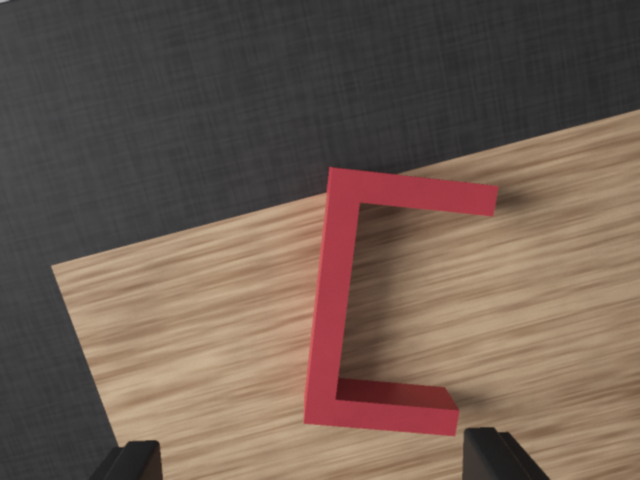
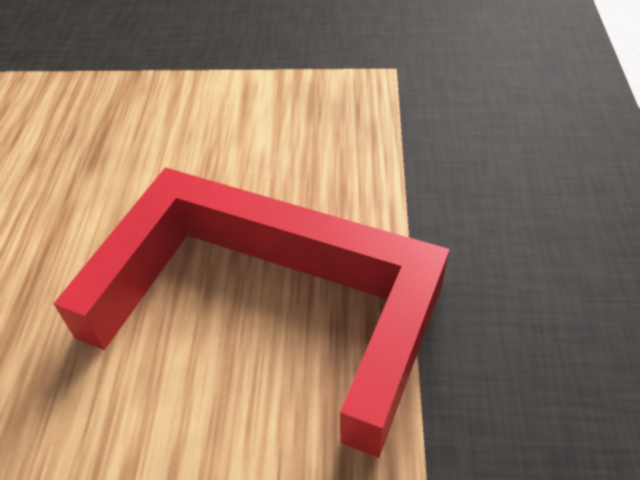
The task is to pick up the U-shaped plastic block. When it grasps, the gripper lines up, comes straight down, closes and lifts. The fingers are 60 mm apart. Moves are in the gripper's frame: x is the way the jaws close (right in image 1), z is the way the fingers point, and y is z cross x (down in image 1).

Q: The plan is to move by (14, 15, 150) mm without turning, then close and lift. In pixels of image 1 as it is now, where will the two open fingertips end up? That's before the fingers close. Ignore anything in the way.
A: (278, 306) and (391, 302)

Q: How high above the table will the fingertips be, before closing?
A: 22 mm

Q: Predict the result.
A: It's held firmly, and lifts cleanly.
